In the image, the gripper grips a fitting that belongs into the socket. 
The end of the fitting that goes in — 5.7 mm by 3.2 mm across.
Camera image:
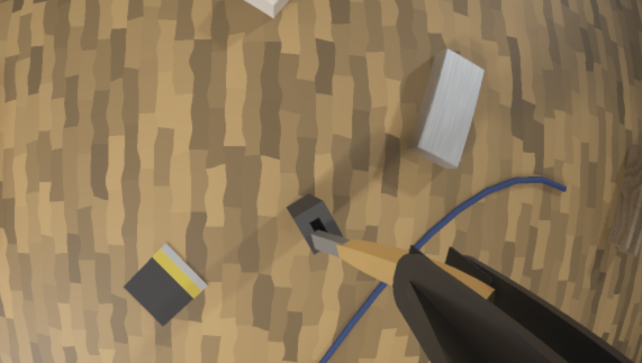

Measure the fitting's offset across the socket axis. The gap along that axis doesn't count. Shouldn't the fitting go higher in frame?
Yes
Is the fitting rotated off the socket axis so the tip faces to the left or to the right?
left
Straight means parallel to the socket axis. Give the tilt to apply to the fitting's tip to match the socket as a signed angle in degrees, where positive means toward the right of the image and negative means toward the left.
+29°
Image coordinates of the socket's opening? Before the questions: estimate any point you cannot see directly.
[318, 228]
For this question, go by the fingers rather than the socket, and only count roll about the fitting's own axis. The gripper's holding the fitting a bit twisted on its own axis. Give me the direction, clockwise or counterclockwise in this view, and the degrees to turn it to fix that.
Clockwise, 24°
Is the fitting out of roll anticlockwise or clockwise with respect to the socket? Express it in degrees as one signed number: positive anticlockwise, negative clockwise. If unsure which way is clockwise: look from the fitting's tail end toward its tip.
-10
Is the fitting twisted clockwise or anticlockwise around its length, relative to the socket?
clockwise
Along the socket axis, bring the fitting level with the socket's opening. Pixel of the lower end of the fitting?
[315, 238]
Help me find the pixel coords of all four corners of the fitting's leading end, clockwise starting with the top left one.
[310, 233], [317, 229], [321, 244], [314, 248]
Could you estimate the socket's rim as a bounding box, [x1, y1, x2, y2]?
[309, 216, 328, 238]
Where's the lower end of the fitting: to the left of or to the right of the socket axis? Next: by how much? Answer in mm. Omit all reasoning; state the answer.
0.8 mm left
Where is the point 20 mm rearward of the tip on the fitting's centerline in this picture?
[354, 252]
